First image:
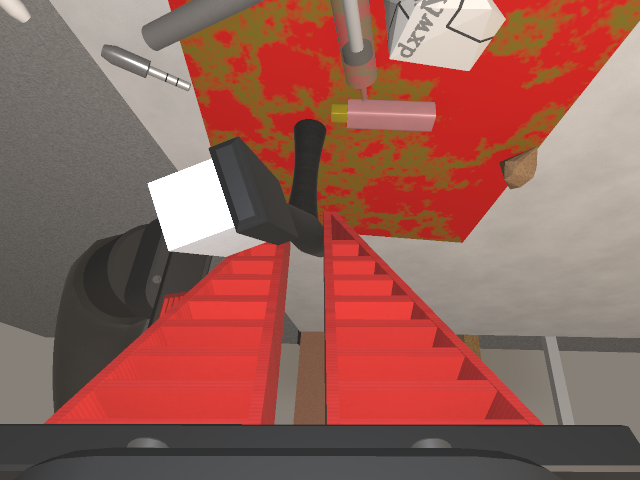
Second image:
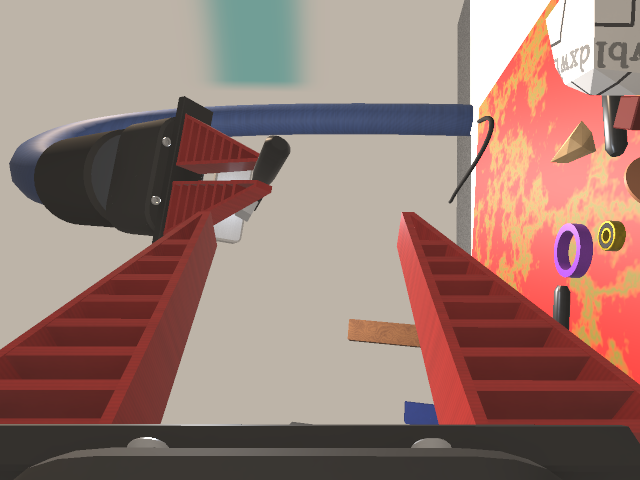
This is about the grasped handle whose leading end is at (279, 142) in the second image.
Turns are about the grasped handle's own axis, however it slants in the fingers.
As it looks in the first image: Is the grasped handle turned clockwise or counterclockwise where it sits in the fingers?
Counterclockwise
